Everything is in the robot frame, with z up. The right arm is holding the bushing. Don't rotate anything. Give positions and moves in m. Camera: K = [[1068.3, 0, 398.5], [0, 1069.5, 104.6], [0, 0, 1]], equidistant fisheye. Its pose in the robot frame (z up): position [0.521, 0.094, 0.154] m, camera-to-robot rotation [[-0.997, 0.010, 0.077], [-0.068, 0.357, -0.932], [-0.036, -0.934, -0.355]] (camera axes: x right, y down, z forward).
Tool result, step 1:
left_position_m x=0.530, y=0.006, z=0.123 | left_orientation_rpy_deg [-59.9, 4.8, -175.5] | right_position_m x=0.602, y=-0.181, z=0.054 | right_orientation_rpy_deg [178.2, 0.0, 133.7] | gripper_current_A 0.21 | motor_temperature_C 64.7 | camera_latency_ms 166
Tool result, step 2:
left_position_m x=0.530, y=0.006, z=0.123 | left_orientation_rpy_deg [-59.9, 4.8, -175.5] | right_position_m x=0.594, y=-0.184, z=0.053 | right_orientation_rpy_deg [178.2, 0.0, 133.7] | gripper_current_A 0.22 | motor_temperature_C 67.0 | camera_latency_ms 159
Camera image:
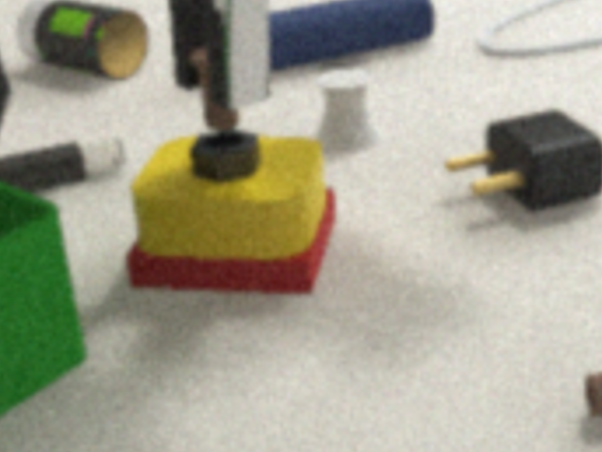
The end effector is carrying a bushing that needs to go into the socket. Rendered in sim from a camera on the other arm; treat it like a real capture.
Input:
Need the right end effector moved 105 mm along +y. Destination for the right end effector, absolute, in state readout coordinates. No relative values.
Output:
x=0.594, y=-0.079, z=0.053
